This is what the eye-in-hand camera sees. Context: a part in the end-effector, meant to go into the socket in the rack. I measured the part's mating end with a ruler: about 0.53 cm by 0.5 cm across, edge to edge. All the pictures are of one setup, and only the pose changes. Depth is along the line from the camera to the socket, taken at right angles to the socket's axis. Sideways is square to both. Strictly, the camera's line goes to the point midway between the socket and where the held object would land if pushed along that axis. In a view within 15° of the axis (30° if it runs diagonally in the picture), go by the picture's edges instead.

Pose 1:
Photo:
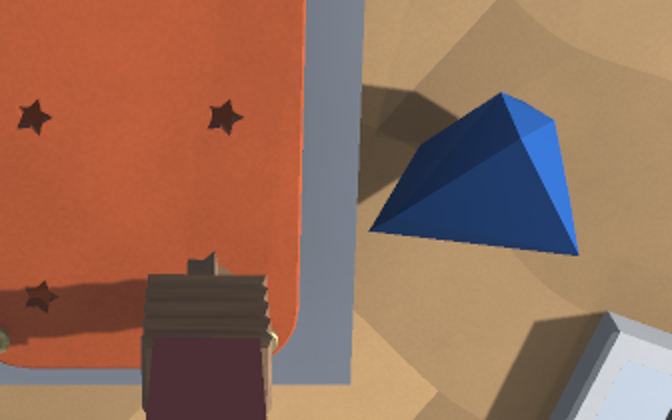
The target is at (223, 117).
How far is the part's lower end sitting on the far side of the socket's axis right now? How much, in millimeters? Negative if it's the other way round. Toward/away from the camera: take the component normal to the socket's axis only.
-1

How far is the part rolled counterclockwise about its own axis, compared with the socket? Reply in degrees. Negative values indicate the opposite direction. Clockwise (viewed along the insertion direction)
0

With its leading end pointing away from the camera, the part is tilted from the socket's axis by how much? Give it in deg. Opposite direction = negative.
+2
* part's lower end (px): (207, 271)
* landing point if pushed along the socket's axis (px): (206, 112)
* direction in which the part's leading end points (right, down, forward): [0.00, -0.32, 0.95]
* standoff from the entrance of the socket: 62 mm

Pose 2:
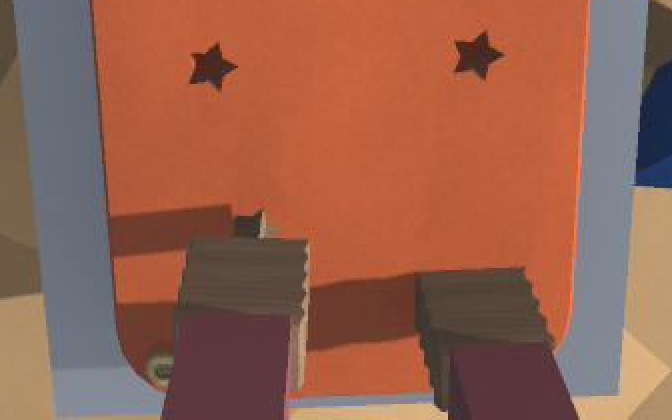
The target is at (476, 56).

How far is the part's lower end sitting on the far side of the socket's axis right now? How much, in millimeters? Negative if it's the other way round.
+13

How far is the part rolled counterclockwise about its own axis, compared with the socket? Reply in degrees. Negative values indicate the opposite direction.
-2

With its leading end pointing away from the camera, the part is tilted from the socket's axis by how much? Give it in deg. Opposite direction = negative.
+2
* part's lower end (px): (255, 227)
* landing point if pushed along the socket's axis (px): (255, 220)
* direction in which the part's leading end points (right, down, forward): [0.09, -0.41, 0.91]
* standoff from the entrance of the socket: 2 mm

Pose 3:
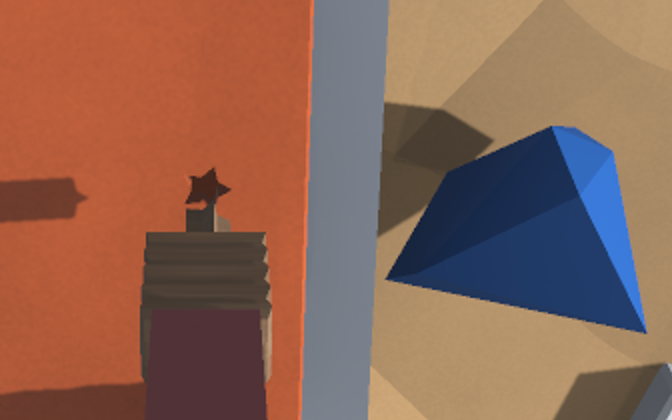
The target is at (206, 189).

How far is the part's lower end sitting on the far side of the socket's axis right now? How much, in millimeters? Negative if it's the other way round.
0

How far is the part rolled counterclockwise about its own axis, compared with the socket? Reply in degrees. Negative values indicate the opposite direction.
0

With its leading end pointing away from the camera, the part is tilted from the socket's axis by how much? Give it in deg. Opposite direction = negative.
0
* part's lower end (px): (206, 220)
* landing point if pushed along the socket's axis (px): (206, 189)
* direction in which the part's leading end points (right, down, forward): [0.00, -0.42, 0.91]
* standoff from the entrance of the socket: 9 mm

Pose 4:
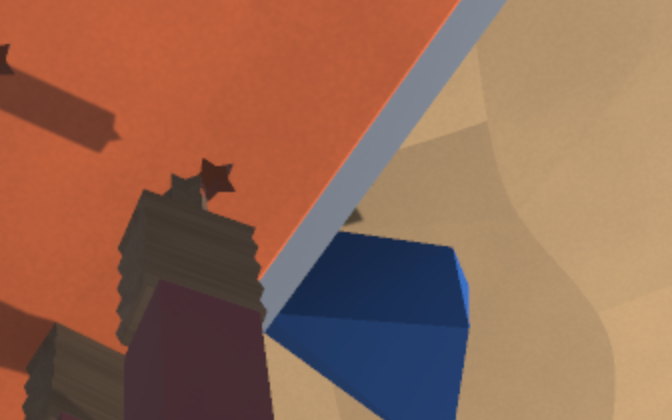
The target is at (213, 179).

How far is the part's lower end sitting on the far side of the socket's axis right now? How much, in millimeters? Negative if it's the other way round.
-2

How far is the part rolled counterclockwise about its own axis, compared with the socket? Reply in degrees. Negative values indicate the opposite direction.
+9

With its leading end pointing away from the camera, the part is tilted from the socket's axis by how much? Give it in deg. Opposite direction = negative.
0
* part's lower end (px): (184, 190)
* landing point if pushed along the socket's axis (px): (182, 168)
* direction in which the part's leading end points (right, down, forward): [-0.04, -0.47, 0.88]
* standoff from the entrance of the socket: 6 mm

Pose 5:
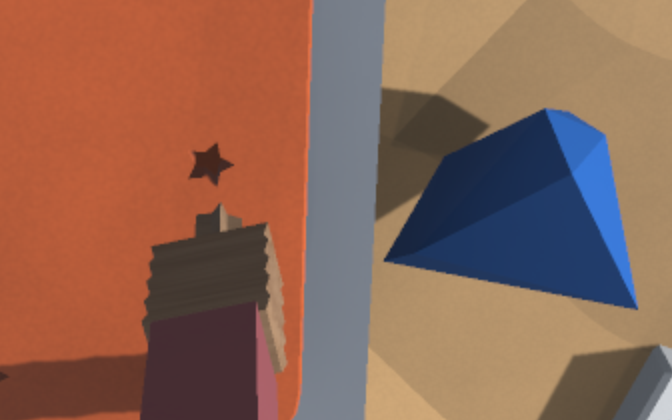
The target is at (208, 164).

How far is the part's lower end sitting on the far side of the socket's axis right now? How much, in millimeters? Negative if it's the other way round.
+1

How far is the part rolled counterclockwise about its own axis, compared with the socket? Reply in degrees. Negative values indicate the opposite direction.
+13

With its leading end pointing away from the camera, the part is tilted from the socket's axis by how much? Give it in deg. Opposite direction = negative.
0
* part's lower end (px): (218, 222)
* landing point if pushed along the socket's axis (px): (217, 170)
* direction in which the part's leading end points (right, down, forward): [0.02, -0.42, 0.91]
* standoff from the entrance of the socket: 16 mm

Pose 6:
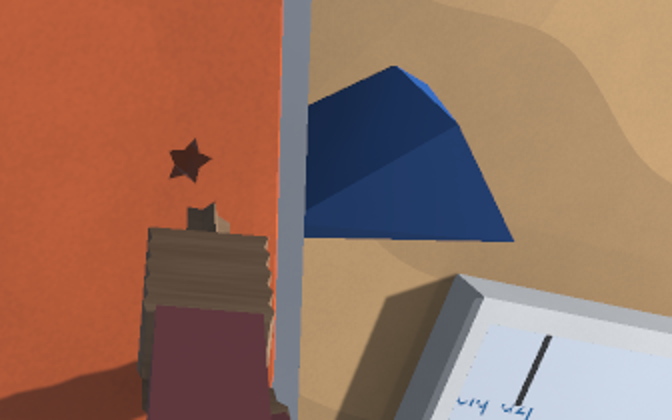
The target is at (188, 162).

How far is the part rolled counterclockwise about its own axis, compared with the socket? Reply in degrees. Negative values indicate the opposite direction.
-5

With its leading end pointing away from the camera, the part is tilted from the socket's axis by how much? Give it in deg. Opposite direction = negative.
+14
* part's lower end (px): (205, 220)
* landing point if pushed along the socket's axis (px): (168, 178)
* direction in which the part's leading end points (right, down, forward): [0.00, -0.42, 0.91]
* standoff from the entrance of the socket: 13 mm

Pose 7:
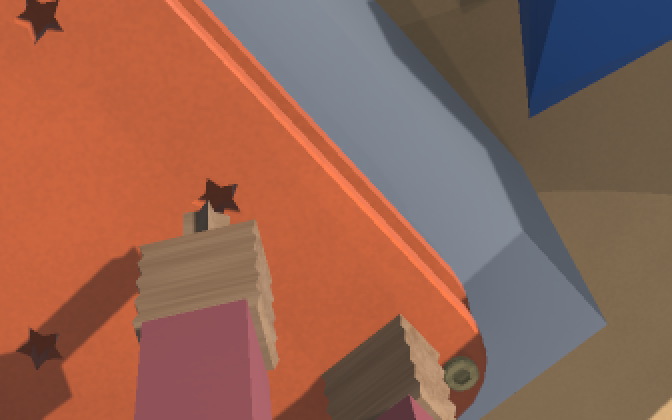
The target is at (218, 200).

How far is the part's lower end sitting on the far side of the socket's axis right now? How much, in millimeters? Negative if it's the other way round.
0

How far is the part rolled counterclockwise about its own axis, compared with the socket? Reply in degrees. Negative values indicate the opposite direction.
-28

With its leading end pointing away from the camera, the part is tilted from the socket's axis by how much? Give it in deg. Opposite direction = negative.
-1
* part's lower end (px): (205, 220)
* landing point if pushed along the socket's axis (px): (205, 198)
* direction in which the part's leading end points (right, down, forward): [0.00, -0.42, 0.91]
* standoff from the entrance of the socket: 6 mm

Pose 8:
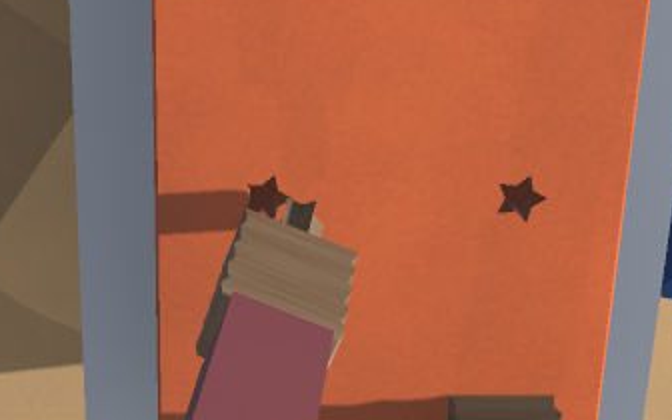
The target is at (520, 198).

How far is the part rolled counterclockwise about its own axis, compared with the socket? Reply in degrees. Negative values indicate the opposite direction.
-20
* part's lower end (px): (301, 216)
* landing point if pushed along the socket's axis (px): (299, 204)
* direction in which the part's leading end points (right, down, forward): [0.17, -0.43, 0.89]
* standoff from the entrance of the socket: 3 mm
